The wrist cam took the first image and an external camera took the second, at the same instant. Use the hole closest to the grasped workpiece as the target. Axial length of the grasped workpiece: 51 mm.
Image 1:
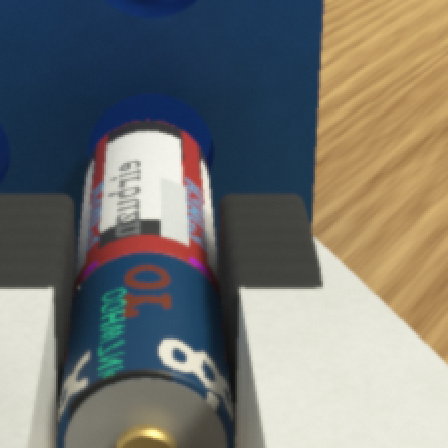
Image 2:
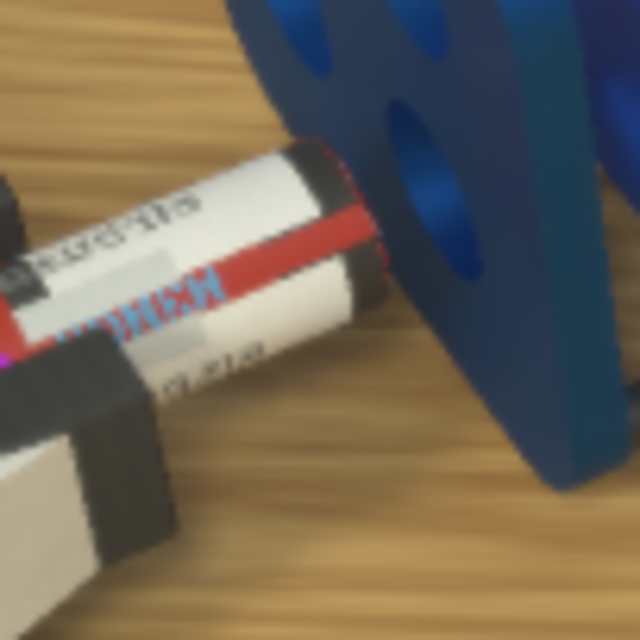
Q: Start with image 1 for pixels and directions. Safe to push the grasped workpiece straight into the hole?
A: Yes. It's lined up and straight, so slide it straight in.
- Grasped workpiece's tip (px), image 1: (147, 173)
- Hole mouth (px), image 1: (151, 152)
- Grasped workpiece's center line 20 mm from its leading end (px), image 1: (147, 258)
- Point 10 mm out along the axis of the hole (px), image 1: (151, 188)
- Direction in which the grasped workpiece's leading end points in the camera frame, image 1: [0.00, -0.34, 0.94]
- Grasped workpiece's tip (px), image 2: (351, 218)
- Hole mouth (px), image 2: (434, 191)
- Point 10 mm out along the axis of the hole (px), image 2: (318, 240)
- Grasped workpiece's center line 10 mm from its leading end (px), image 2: (234, 268)
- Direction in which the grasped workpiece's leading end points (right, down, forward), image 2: [0.84, -0.43, 0.33]
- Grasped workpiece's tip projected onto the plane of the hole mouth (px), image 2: (430, 184)
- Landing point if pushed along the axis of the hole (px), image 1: (147, 149)
